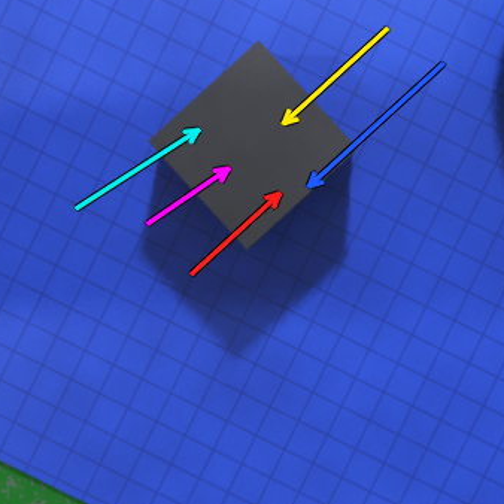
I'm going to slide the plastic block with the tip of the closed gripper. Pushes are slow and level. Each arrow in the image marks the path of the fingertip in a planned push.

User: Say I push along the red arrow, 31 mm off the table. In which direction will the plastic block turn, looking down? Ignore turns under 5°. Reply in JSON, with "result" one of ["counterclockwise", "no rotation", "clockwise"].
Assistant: {"result": "counterclockwise"}
